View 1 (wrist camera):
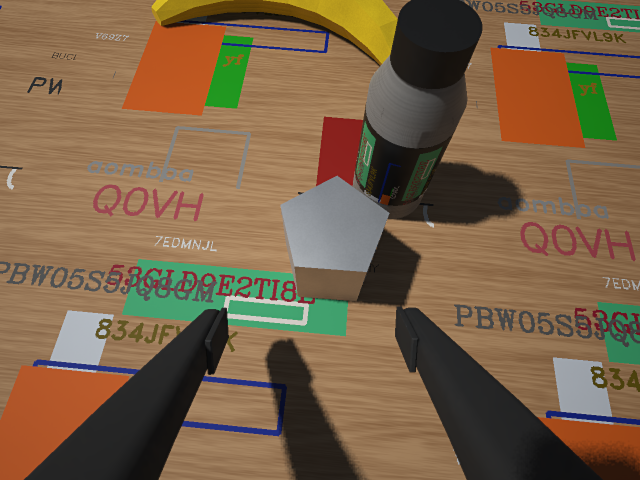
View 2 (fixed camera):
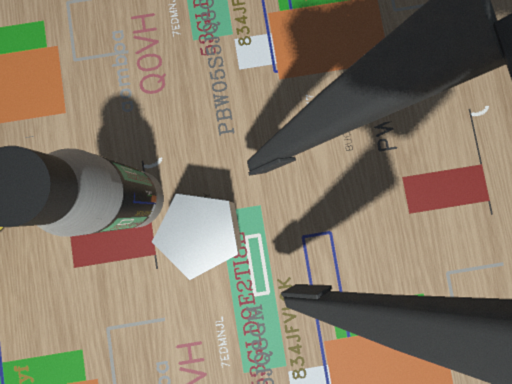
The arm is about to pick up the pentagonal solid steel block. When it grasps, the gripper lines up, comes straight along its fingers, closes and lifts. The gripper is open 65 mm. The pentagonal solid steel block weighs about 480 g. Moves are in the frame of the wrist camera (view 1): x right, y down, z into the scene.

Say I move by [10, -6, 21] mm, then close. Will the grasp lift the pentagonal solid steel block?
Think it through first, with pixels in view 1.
Open fingertips: [261, 300] and [408, 299]
Their height above the table: 22 mm
Way in: clear.
Between the pads: nothing. They close 1 mm to the side of it.
Answer: No.
